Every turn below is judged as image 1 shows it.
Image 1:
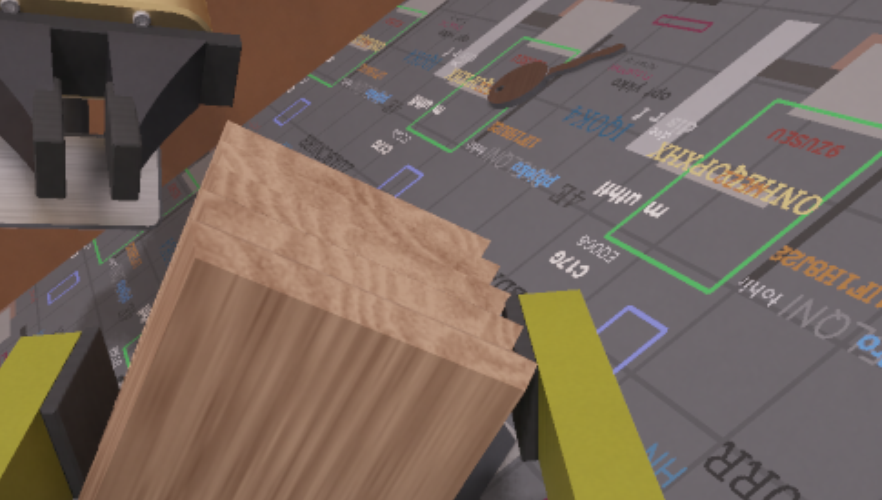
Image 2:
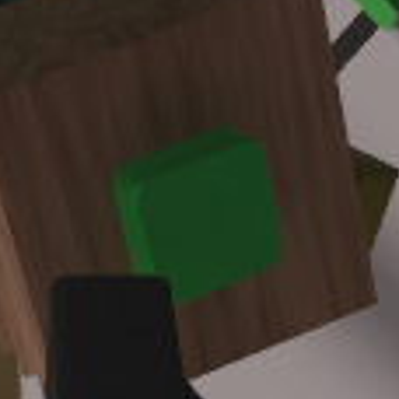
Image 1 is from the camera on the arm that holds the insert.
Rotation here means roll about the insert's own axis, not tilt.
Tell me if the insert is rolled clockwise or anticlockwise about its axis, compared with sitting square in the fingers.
clockwise
